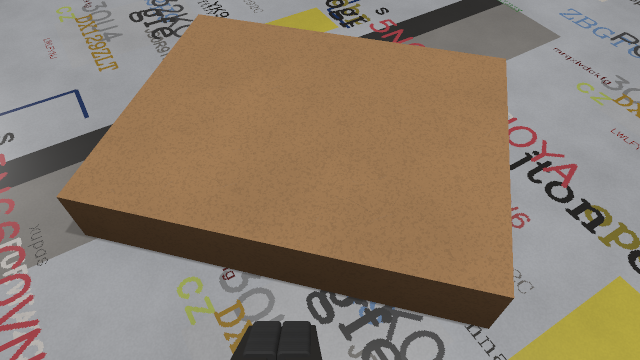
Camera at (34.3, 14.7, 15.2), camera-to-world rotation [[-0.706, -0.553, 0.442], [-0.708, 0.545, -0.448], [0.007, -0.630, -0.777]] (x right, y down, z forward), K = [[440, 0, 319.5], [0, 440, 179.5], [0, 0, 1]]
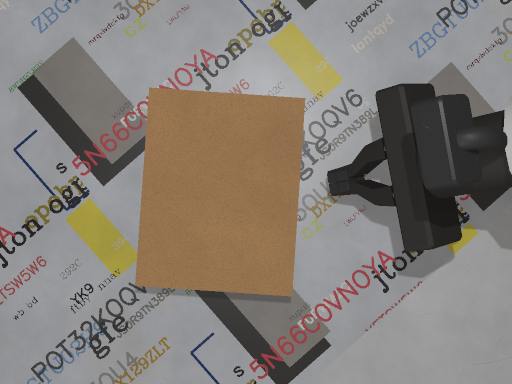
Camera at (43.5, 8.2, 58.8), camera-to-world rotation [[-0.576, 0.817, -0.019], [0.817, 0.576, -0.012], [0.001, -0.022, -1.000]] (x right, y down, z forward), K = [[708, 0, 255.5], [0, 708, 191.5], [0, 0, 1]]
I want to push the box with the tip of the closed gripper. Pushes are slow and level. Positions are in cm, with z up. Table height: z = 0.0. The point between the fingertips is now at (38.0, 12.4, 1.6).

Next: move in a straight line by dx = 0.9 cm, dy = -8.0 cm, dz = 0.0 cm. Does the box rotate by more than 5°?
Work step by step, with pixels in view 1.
The push goes from (282, 356) to (418, 192).
In view 1, it goes mostly up.
The center of mass is at (313, 139). Projected to the push's height, it's at (313, 134).
The push's line passes right of the center of mass.
Pushing up, right of the center of mass, turns it counterclockwise.
Answer: Yes.
